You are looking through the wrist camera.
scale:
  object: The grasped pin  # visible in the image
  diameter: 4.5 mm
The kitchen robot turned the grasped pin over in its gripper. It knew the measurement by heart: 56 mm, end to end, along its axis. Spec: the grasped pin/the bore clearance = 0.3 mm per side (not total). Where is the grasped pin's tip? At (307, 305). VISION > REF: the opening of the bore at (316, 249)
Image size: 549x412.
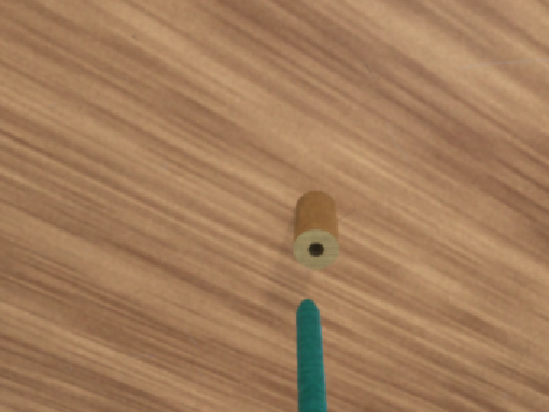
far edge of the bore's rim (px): (316, 256)
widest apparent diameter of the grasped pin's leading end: 15 px
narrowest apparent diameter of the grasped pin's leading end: 12 px
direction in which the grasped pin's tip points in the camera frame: [-0.04, -0.61, 0.80]
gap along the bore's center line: 71.7 mm
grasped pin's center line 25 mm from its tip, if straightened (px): (306, 401)
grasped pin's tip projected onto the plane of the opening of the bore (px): (309, 152)
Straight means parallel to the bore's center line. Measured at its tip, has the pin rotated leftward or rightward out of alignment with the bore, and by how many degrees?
Leftward, 2°
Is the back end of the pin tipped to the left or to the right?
right
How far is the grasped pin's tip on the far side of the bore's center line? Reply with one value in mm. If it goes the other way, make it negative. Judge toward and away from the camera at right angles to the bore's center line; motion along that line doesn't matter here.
-31.2
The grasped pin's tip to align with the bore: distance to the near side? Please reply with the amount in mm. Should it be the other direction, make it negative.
-31.2
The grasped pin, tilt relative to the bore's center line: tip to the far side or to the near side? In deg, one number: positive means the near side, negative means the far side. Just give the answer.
0
